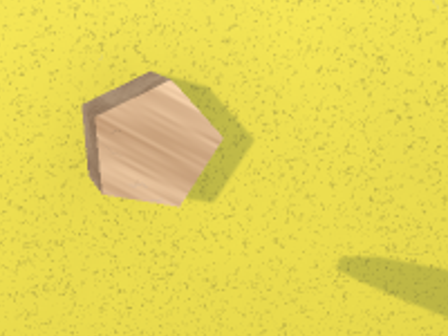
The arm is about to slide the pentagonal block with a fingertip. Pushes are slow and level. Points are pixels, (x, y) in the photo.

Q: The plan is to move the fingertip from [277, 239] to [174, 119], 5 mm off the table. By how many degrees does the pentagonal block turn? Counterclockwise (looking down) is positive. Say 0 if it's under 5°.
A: 27
